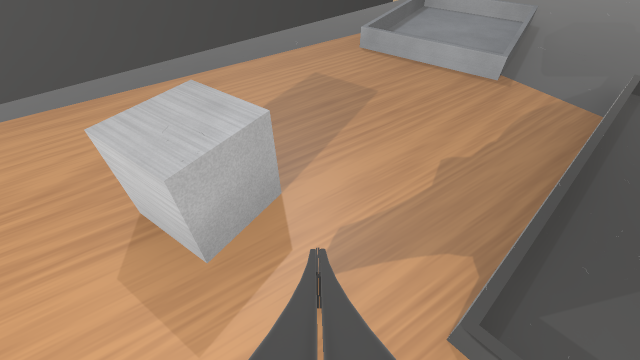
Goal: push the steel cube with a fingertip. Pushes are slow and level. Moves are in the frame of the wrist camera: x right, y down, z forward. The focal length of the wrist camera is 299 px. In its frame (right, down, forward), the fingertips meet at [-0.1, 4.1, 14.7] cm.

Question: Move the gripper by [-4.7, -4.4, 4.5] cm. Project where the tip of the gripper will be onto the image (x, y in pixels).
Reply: [245, 175]

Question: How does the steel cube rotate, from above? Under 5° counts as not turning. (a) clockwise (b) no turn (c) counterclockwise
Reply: c
